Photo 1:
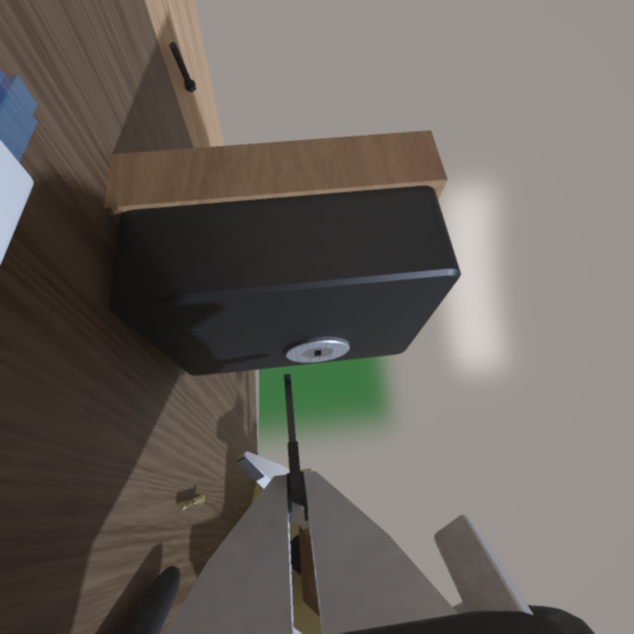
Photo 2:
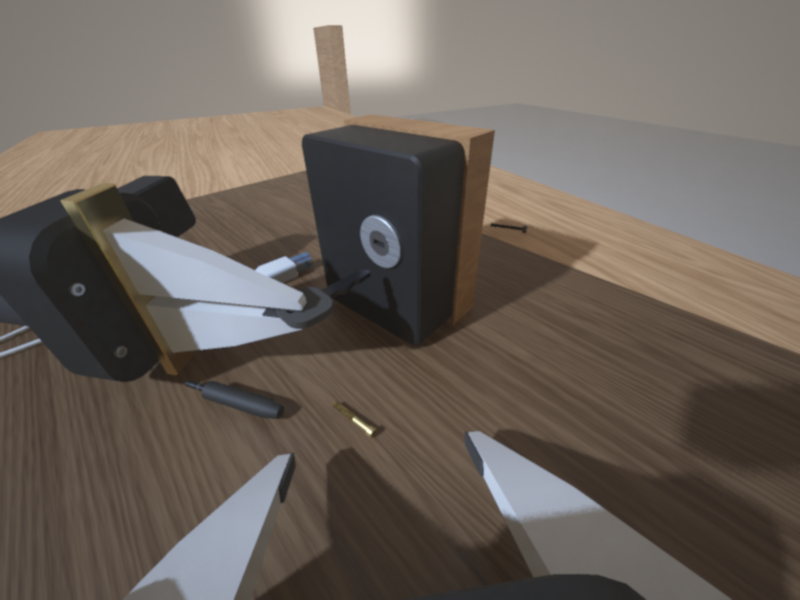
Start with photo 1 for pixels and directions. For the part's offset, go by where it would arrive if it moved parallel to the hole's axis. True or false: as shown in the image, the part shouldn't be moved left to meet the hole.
True

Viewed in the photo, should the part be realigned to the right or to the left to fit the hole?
Right

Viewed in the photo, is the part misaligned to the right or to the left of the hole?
Left

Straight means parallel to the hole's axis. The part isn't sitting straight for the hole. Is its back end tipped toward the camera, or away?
Toward

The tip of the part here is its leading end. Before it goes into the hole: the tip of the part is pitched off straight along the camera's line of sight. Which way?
Away from the lens

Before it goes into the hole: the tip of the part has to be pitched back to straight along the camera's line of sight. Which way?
Toward the lens
